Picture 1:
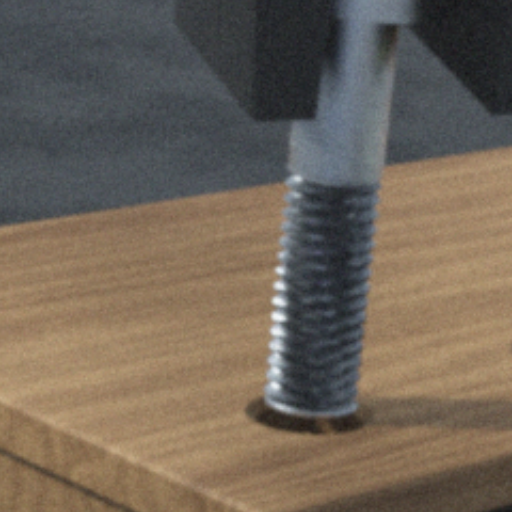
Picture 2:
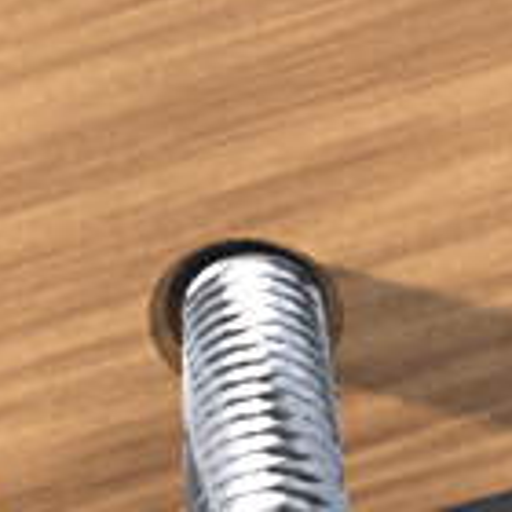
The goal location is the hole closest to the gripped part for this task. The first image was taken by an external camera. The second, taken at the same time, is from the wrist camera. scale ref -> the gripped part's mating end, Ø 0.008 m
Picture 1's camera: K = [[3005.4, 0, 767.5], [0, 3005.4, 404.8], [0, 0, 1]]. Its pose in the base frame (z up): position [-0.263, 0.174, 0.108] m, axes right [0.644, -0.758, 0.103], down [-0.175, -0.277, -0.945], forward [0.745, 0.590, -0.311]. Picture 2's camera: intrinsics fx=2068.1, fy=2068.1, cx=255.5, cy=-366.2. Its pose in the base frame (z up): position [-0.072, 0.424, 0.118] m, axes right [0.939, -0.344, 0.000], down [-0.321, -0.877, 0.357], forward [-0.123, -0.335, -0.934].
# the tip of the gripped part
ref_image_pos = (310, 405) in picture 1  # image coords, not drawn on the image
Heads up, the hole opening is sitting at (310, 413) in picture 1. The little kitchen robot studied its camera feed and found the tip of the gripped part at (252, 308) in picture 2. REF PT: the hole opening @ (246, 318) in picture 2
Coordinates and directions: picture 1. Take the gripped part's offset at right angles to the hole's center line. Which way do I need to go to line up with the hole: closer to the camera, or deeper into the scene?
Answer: Closer to the camera.
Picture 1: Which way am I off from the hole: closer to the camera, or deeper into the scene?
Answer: Deeper into the scene.
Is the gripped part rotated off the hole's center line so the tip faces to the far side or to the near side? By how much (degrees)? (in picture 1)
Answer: Near side, 1°
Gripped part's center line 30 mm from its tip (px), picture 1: (347, 57)
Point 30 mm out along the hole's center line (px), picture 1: (330, 63)
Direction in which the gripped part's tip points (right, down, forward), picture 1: [-0.15, 0.95, 0.29]
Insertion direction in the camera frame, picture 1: [-0.10, 0.94, 0.31]
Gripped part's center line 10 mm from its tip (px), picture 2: (261, 438)
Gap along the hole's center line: 0 mm
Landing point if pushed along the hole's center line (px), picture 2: (252, 304)
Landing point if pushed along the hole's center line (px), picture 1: (309, 409)
